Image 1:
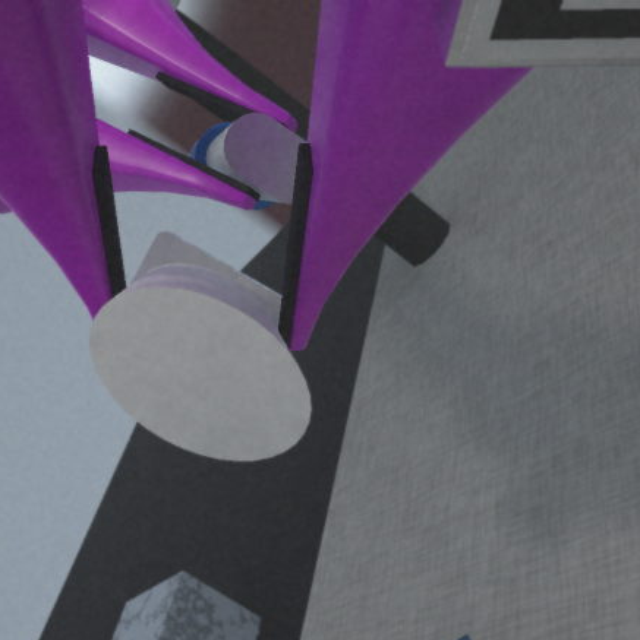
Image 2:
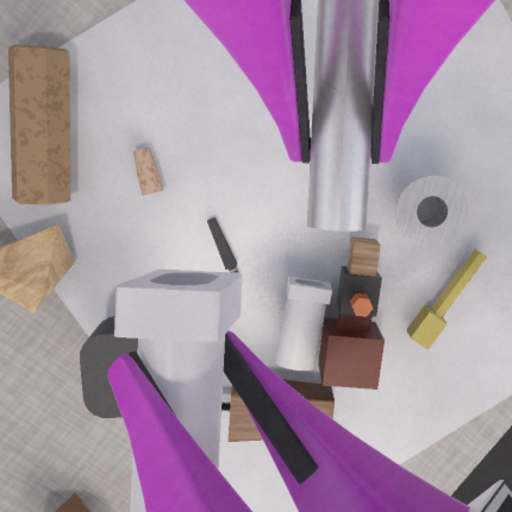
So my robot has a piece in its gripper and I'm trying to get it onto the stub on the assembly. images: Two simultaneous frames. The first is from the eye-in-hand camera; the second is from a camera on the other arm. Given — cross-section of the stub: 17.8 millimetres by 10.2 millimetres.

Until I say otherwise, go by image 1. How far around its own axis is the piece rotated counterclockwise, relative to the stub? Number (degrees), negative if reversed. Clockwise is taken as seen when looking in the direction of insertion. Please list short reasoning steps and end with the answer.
Across its leading end, its midline runs from [137, 276] to [272, 352]
Matched to the stub, that would run from [139, 273] to [271, 355]
So it's rolled about 3° counterclockwise
So: 3
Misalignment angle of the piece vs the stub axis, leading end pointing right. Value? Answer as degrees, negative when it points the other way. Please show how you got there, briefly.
Leading end at [206, 315]
50 mm back along its center line: [200, 376]
If it were straight, that would be at [234, 396]
The difference has a component of 33.3 px left
At about 10.3 px/mm, that's 33.3 / 10.3 = 3.2 mm
Its back end leans asin(3.2 / 50) = 4° that way, so its leading end points right
So: 4
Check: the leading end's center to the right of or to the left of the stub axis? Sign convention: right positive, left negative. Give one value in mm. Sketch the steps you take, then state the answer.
Leading end at [206, 315], stub at [274, 159]
Gap along the axis ≈ 11.4 mm
Pushed straight on, it lands at [202, 304]
Its miss has a component of 69.1 px left
Scale that way ≈ 5.91 px/mm
Offset = 69.1 / 5.91 = 11.7 mm
So: -11.7
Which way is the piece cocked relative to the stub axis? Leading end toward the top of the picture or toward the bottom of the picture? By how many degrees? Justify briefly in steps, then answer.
Leading end at [206, 315]
50 mm back along its center line: [200, 376]
If it were straight, that would be at [234, 396]
The difference has a component of 20.6 px toward the top of the picture
At about 9.98 px/mm, that's 20.6 / 9.98 = 2.1 mm
Its back end leans asin(2.1 / 50) = 2° that way, so its leading end points toward the bottom of the picture
So: Down, 2 degrees
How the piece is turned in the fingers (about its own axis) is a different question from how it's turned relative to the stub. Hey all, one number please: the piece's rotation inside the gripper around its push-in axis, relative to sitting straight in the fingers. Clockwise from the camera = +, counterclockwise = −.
30°
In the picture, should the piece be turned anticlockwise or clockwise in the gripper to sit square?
anticlockwise
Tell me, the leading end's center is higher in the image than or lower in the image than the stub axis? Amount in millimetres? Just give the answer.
Lower, 23.9 mm
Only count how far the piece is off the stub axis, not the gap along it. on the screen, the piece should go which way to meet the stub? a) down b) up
b
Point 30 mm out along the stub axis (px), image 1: [306, 151]
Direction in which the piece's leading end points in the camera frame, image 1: [0.03, -0.25, 0.97]
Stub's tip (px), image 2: [335, 224]
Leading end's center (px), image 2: [185, 278]
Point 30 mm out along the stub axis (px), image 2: [327, 388]
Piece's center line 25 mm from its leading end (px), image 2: [179, 415]
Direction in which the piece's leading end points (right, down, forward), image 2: [0.05, -1.00, -0.01]
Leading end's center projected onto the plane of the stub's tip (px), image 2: [188, 215]
